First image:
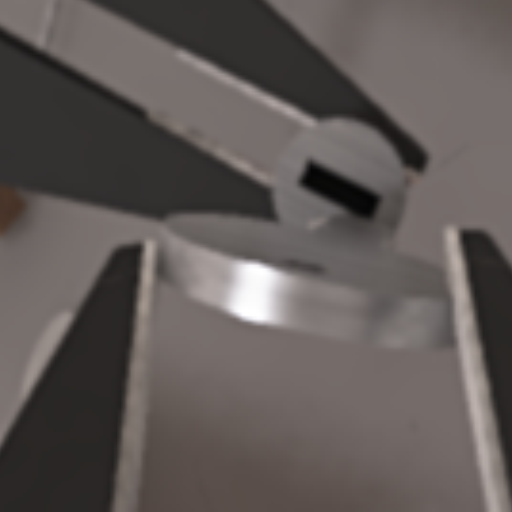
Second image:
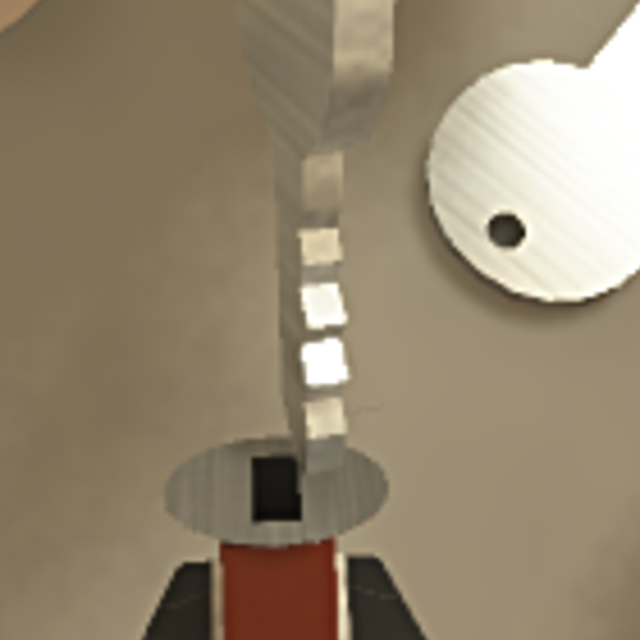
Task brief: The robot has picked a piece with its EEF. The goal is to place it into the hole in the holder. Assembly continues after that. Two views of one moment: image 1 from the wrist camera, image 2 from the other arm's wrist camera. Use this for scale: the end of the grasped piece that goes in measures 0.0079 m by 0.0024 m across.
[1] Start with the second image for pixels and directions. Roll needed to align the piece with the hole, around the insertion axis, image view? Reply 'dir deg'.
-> cw 14

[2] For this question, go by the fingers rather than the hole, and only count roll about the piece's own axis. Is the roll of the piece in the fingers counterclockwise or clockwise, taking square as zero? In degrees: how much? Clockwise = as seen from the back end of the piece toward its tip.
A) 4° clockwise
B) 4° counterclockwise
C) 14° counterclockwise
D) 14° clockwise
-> D

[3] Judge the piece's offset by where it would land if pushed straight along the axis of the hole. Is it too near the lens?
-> No

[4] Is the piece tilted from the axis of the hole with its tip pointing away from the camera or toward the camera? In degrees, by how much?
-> 1° away

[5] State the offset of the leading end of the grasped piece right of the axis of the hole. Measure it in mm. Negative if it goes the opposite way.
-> 2.7
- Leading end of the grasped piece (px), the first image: (353, 228)
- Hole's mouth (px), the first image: (339, 190)
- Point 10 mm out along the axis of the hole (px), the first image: (330, 200)
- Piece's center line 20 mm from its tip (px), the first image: (332, 254)
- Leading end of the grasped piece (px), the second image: (317, 463)
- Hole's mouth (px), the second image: (276, 488)
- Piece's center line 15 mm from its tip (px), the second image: (310, 232)
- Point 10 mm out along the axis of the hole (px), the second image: (270, 330)
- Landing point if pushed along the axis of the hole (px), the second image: (317, 465)
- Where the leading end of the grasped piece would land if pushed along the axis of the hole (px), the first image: (353, 228)

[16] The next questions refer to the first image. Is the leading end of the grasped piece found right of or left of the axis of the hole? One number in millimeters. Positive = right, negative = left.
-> 1.3

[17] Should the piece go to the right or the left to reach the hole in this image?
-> The left
